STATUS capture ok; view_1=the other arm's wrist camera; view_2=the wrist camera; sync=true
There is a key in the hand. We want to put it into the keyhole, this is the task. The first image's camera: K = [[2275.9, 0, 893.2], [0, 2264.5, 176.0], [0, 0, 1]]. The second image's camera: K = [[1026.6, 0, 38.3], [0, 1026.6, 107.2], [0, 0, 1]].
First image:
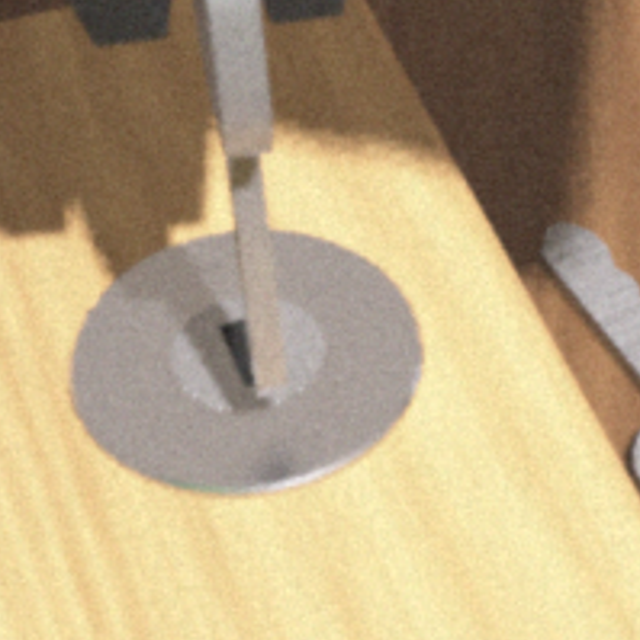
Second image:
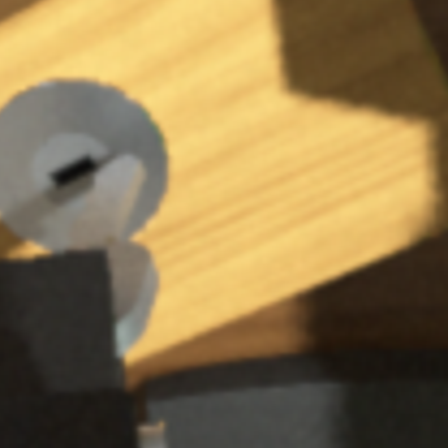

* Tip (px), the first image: (270, 387)
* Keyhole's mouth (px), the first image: (248, 351)
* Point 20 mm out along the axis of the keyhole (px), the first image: (230, 194)
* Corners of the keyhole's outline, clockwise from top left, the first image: (218, 326), (251, 316), (279, 377), (245, 387)
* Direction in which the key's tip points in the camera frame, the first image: [-0.07, 0.80, 0.60]
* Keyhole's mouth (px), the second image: (73, 171)
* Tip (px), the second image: (124, 163)
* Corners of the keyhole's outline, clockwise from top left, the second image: (47, 173), (89, 152), (99, 168), (57, 189)
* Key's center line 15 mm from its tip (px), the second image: (103, 210)
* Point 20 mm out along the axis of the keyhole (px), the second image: (60, 227)
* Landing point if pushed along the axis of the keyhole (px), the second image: (126, 149)
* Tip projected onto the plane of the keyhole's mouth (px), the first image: (274, 429)
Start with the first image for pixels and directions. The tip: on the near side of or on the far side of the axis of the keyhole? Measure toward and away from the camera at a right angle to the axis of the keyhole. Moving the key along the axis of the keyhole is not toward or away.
Near side
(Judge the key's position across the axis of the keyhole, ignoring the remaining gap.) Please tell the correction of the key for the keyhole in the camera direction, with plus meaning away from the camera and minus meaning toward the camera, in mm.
+9 mm
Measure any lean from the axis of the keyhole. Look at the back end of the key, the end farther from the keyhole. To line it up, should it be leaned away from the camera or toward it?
Toward it
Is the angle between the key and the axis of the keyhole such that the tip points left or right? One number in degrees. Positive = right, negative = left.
1
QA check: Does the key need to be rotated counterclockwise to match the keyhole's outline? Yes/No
Yes
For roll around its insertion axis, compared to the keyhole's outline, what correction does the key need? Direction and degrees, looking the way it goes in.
Counterclockwise 10°
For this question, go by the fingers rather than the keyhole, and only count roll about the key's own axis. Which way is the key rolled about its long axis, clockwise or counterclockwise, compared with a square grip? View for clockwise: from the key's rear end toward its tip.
Counterclockwise
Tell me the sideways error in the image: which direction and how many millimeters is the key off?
Right, 1 mm
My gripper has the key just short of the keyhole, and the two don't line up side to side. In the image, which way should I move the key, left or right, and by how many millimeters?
Left, 1 mm
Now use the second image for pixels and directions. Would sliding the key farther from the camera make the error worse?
No
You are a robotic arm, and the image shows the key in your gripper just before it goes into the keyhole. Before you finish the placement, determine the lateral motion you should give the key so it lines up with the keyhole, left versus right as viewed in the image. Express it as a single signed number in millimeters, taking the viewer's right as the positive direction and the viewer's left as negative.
-8 mm
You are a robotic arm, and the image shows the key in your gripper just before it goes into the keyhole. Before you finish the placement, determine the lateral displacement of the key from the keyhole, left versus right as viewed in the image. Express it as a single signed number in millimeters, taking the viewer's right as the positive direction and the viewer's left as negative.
+8 mm
